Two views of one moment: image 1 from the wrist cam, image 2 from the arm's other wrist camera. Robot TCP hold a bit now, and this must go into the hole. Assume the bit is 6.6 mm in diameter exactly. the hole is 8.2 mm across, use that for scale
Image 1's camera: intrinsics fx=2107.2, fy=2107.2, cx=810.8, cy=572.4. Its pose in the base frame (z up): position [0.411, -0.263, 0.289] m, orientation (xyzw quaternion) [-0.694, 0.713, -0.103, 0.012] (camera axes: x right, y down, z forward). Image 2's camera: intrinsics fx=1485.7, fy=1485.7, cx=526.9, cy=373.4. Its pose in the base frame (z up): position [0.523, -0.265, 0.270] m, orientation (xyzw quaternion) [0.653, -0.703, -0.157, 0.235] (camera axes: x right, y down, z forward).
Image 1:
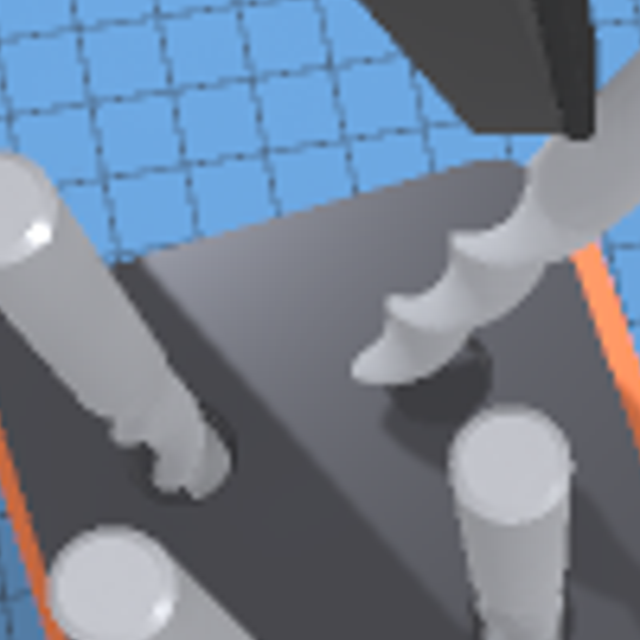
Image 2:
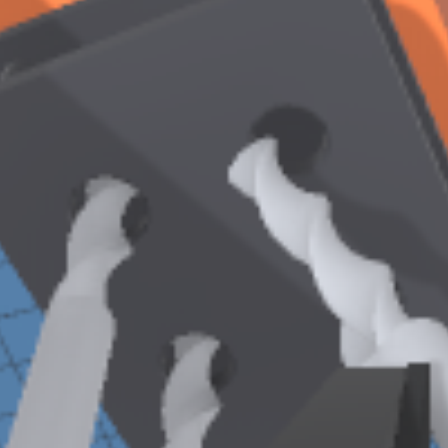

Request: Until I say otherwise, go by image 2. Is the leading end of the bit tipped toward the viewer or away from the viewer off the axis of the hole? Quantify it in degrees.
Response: Away, 3 degrees

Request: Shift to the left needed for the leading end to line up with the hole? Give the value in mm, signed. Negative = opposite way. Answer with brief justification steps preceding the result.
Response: Leading end at [251, 159], hole at [289, 142]
Gap along the axis ≈ 4.3 mm
Pushed straight in, it lands at [253, 143]
Its miss has a component of 36.5 px to the left
Scale that way ≈ 9.13 px/mm
Offset = 36.5 / 9.13 = 4.0 mm
=> -4.0
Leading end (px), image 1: [386, 358]
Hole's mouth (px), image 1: [438, 374]
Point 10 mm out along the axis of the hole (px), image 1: [432, 341]
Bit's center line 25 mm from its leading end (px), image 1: [480, 273]
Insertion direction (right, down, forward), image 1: [-0.13, 0.16, 0.98]
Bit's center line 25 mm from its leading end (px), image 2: [331, 254]
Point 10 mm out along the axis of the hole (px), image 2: [288, 180]
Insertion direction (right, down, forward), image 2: [-0.13, -0.53, 0.84]
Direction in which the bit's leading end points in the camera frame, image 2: [-0.45, -0.47, 0.76]
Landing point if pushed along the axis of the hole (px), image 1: [390, 371]
